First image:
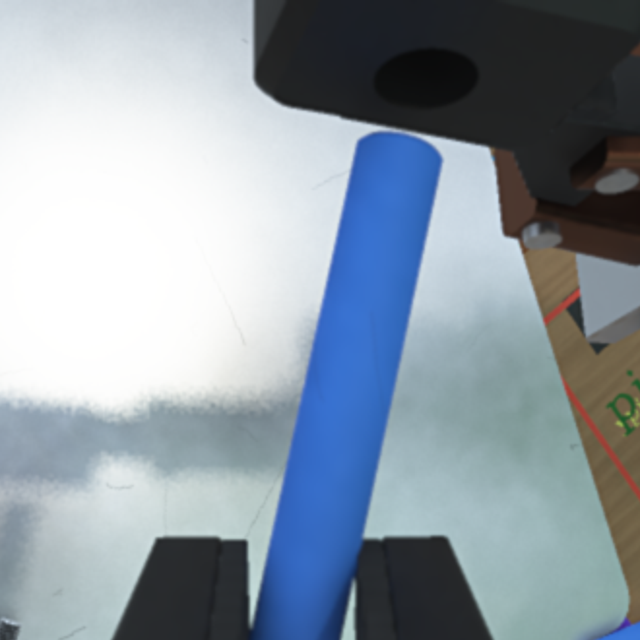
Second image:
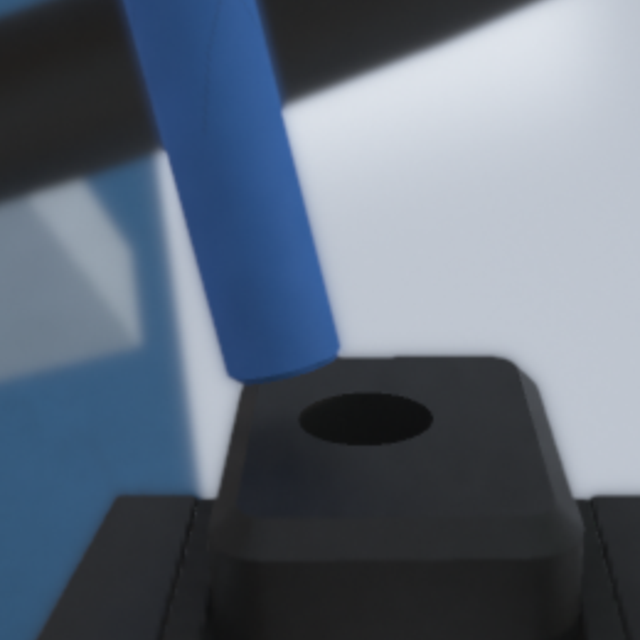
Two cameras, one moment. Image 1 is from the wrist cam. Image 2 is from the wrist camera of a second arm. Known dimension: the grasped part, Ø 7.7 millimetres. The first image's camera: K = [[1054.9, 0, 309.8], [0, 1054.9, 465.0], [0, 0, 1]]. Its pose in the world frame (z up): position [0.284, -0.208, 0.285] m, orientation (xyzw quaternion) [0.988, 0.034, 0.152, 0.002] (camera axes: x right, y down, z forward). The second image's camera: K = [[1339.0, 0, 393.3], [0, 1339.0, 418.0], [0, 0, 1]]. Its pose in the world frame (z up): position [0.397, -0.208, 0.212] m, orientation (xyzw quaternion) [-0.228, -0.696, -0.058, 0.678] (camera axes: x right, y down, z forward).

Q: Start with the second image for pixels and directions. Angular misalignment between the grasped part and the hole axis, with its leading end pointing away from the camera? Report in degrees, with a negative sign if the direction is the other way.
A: -9
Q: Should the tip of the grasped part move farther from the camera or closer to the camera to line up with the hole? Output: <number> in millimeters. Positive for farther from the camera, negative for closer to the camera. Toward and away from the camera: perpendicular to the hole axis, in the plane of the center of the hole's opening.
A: -0.4
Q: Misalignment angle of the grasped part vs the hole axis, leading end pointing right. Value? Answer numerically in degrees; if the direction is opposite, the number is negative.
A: 13
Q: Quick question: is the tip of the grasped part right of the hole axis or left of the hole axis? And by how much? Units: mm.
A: 5.0 mm left
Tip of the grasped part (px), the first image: [400, 147]
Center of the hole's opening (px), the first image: [425, 80]
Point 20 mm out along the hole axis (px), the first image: [433, 306]
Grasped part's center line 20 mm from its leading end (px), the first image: [352, 372]
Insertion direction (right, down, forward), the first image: [0.00, -0.97, 0.23]
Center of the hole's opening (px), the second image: [365, 418]
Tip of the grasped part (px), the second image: [286, 368]
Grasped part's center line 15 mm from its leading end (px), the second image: [224, 134]
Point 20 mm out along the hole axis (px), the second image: [362, 105]
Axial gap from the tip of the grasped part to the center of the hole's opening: 3.4 mm
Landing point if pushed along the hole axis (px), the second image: [287, 417]
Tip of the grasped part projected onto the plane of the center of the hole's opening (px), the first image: [399, 112]
